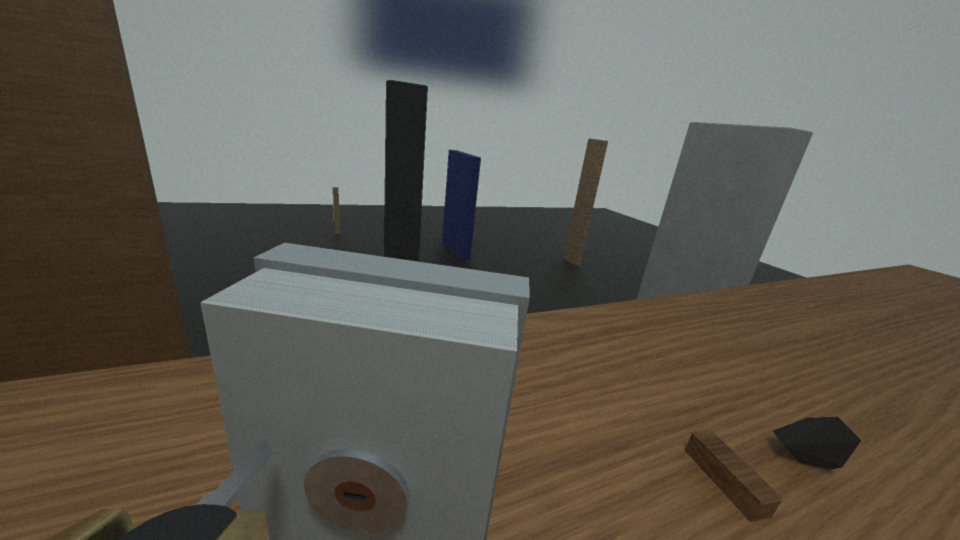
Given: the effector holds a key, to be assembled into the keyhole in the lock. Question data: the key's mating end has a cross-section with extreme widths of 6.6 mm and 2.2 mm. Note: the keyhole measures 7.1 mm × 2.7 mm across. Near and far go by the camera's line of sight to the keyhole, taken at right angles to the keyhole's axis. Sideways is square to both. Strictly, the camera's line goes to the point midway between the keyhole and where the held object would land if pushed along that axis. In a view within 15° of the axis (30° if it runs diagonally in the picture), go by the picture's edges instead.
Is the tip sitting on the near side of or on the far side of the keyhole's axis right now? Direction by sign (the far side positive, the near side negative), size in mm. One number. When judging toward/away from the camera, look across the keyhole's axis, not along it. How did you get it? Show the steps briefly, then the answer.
Tip at (265, 443), keyhole at (355, 496)
Gap along the axis ≈ 2.7 mm
Pushed straight in, it lands at (271, 436)
Its miss has a component of 15.2 px to the near side
Scale that way ≈ 2.38 px/mm
Offset = 15.2 / 2.38 = 6.4 mm
Answer: -6.4
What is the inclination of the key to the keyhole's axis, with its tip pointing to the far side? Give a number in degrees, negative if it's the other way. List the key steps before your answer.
Tip at (265, 443)
20 mm back along its center line: (214, 503)
If it were straight, that would be at (209, 512)
The difference has a component of 8.9 px to the near side
At about 2.69 px/mm, that's 8.9 / 2.69 = 3.3 mm
Its back end leans asin(3.3 / 20) = 9° that way, so its tip points to the far side
Answer: 9
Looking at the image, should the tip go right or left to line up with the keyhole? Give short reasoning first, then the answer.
Tip at (265, 443), keyhole at (355, 496)
Gap along the axis ≈ 2.7 mm
Pushed straight in, it lands at (271, 436)
Its miss has a component of 102.7 px left
Scale that way ≈ 3.51 px/mm
Offset = 102.7 / 3.51 = 29.3 mm
Answer: right
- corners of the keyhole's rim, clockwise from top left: (343, 491), (366, 495), (366, 501), (343, 497)
